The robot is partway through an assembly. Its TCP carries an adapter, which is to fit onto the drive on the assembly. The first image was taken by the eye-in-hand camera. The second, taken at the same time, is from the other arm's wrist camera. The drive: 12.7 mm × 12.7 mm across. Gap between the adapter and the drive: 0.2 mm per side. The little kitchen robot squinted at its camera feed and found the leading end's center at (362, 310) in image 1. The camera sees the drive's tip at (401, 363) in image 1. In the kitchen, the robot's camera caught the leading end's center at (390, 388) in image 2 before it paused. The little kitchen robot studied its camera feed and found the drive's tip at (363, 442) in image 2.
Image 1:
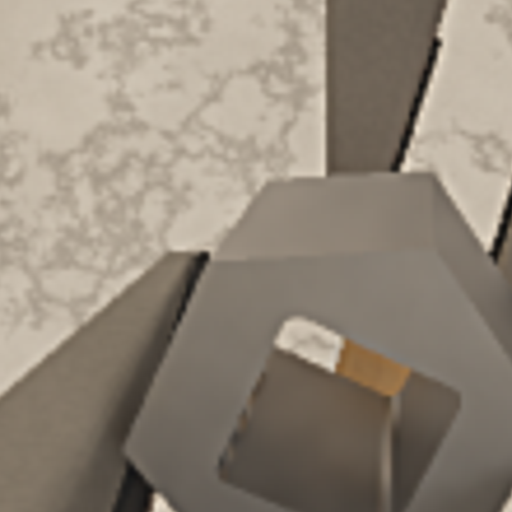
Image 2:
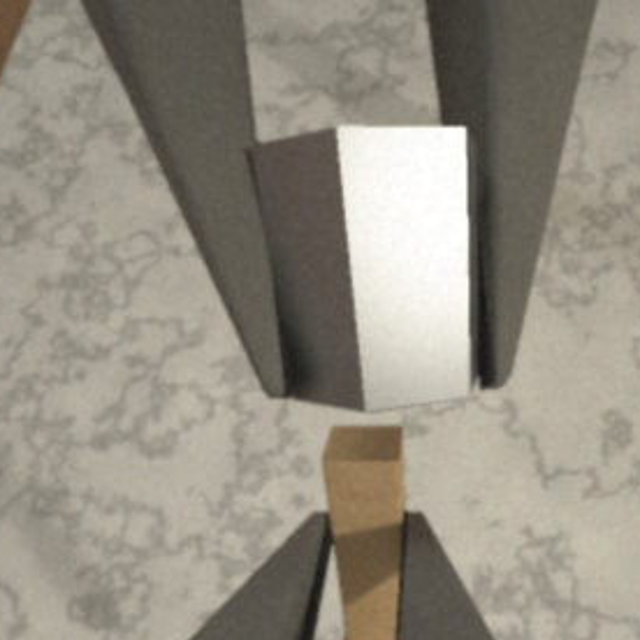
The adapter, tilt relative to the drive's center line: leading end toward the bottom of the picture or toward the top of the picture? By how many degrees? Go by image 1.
Up, 11 degrees
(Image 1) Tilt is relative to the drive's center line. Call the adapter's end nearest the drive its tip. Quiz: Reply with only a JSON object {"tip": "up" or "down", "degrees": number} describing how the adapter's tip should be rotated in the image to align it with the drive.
{"tip": "down", "degrees": 11}
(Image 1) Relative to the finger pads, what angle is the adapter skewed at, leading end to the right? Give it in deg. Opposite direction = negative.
-4
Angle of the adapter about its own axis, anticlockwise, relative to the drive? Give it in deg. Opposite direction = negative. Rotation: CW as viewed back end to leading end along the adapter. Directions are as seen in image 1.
-8
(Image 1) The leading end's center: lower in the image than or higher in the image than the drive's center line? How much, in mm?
Higher, 6.7 mm
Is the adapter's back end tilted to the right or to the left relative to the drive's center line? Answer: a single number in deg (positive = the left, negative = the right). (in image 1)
1
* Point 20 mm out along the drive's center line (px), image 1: (399, 396)
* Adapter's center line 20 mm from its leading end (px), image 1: (348, 384)
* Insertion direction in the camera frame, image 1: [-0.06, -0.14, 0.99]
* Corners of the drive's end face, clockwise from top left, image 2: (331, 425), (403, 425), (399, 461), (320, 461)
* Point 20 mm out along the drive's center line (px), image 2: (353, 321)
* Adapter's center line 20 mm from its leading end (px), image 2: (378, 237)
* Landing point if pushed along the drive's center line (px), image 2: (393, 457)
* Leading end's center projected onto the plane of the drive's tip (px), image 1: (367, 299)
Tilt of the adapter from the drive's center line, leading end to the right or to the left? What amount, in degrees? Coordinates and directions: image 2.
Right, 1 degree
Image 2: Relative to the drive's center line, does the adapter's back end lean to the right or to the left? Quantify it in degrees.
Left, 1 degree
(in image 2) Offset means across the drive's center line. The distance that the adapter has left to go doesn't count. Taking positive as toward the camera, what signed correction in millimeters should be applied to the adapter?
-5.8 mm
